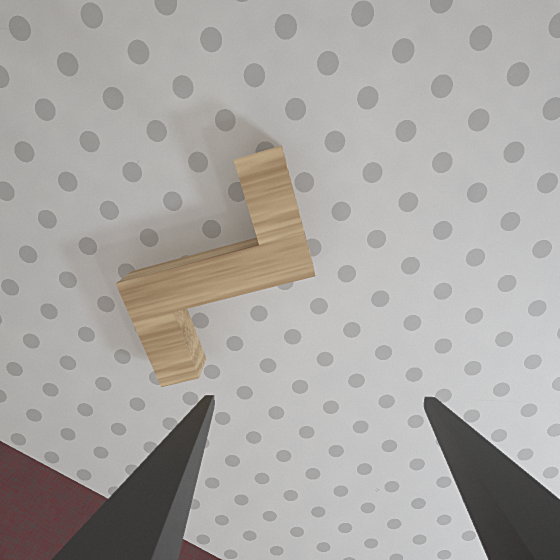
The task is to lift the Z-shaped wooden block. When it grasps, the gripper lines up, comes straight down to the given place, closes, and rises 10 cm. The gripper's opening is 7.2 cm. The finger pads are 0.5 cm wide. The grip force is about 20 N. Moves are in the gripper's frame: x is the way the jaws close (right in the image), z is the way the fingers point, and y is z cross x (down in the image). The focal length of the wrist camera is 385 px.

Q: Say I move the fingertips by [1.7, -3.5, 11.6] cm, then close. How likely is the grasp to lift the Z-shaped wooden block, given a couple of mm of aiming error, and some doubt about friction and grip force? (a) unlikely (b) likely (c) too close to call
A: a

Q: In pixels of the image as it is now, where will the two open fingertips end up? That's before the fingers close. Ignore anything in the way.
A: [275, 231] and [395, 230]

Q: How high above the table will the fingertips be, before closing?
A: 0.5 cm

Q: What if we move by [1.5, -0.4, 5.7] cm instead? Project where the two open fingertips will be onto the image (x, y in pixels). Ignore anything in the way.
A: [266, 318] and [417, 318]

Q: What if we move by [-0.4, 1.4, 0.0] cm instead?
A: [204, 431] and [406, 433]
